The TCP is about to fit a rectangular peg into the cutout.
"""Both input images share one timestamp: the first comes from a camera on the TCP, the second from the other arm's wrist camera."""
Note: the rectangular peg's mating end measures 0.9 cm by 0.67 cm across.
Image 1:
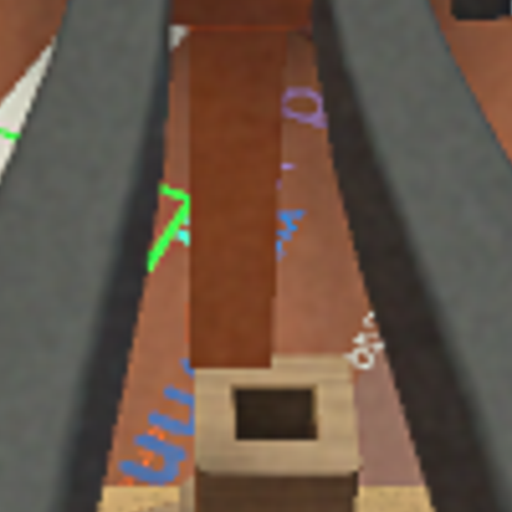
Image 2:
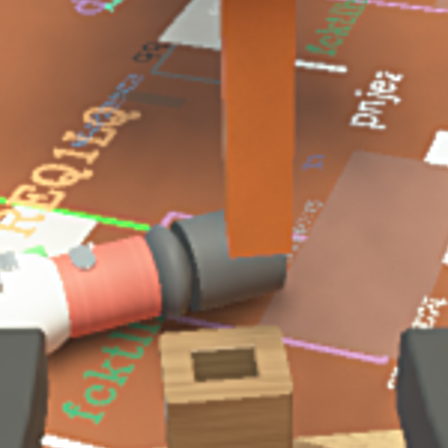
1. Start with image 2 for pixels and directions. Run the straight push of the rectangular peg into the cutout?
Not yet. Tilt the rectangular peg's top 3° away from the viewer, pivoting on its tip. Move the rectangular peg 0.5 cm to the left and 0.6 cm toward the viewer. Then slide it straight in.
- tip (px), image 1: x=229, y=345
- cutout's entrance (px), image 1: x=275, y=411
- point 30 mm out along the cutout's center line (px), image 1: x=284, y=234
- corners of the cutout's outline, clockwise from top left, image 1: x=233, y=386, x=313, y=386, x=317, y=437, x=235, y=437
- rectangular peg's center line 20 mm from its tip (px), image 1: x=232, y=209
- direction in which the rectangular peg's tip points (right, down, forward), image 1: [0.00, 0.86, 0.51]
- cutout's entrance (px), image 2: x=224, y=362
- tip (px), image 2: x=258, y=241
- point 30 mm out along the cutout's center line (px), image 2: x=219, y=196
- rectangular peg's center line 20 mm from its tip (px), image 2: x=257, y=126
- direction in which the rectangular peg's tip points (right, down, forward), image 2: [0.04, 0.75, 0.66]
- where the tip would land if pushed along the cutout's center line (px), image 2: x=259, y=338
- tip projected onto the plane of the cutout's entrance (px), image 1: x=226, y=449
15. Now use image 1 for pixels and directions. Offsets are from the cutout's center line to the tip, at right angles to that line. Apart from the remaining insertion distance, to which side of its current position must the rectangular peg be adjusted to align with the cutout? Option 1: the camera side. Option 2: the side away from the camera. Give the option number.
2
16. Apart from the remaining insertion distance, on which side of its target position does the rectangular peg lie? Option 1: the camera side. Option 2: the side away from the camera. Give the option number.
1
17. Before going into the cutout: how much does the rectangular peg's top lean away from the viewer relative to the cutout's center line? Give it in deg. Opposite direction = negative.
+3
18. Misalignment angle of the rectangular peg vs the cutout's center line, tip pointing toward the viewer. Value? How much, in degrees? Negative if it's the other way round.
+3
